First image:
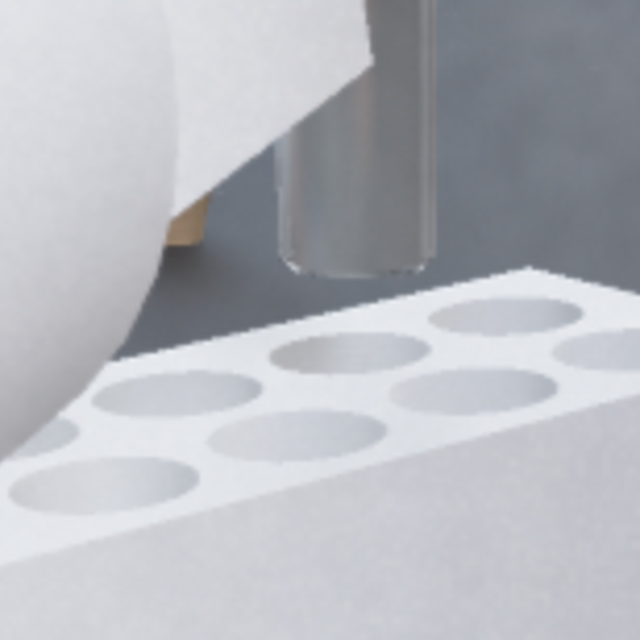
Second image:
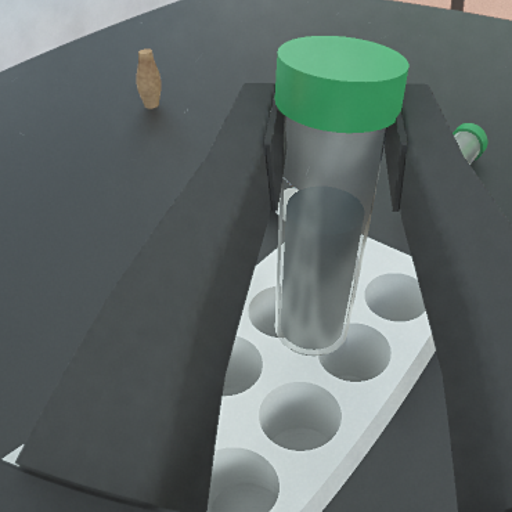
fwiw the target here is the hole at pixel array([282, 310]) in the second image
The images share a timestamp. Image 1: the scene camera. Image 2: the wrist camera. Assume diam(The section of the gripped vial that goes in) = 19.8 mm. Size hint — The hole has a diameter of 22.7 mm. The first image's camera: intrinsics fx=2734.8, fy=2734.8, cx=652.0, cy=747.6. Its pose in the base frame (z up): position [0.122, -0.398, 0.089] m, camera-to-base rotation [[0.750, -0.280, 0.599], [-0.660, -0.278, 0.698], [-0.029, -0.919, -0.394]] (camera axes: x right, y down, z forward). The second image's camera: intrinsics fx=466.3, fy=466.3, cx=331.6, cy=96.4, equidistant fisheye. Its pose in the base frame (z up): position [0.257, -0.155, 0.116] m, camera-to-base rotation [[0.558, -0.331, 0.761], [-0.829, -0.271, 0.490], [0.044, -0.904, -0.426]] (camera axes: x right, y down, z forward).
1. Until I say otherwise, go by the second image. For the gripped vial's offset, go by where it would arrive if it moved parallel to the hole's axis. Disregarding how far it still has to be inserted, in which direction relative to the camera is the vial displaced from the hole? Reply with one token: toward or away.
toward
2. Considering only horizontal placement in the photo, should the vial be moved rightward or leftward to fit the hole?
It should be moved leftward.
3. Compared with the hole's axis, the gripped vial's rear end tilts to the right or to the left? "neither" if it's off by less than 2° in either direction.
right
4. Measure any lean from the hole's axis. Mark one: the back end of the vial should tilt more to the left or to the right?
left
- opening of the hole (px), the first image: [349, 353]
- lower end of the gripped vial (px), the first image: [357, 262]
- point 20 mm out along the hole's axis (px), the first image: [338, 208]
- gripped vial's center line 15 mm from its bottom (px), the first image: [355, 144]
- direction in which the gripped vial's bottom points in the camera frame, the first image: [-0.03, 0.92, 0.39]
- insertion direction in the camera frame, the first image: [0.03, 0.92, 0.39]
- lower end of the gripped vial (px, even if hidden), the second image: [311, 328]
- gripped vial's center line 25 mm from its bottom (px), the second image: [318, 266]
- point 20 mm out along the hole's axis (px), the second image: [280, 269]
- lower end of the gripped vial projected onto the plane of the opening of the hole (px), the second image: [310, 361]
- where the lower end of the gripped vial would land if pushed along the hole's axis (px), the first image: [366, 395]
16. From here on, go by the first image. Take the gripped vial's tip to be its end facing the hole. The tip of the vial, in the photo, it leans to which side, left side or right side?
left
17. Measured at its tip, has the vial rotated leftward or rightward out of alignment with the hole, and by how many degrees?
Leftward, 3°
